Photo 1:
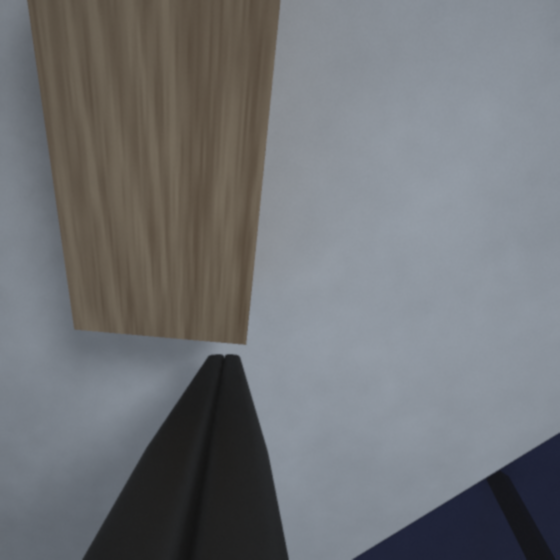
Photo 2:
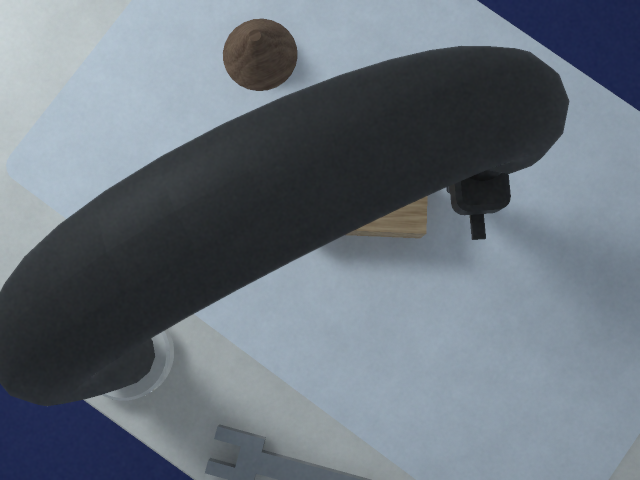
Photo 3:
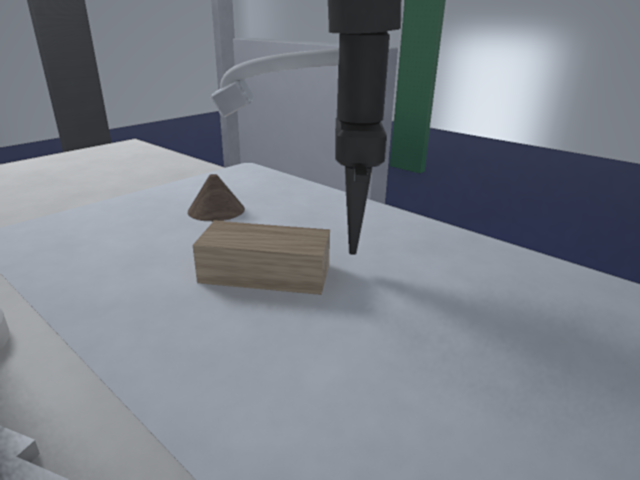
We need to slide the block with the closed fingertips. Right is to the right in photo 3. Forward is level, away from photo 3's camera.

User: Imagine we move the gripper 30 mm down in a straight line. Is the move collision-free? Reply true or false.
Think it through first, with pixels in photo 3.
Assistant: Path of the gripper's tip: (352, 252) to (351, 277)
Height above the table: 22 mm to -8 mm
After 23 mm, a finger hits the table at (353, 269).
Answer: false
